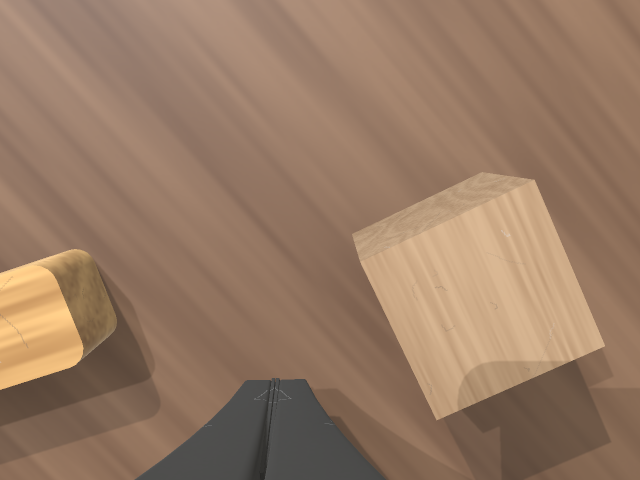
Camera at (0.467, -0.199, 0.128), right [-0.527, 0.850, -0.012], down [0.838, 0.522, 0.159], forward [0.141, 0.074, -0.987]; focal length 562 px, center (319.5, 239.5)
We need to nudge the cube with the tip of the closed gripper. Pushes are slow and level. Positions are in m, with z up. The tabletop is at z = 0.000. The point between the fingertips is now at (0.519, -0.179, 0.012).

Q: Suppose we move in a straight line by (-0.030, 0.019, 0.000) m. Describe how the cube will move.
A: It slides, and turns counterclockwise by about 35° (seen from above).

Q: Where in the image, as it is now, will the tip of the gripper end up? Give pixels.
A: (425, 335)

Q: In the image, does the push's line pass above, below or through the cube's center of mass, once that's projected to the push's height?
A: Below it
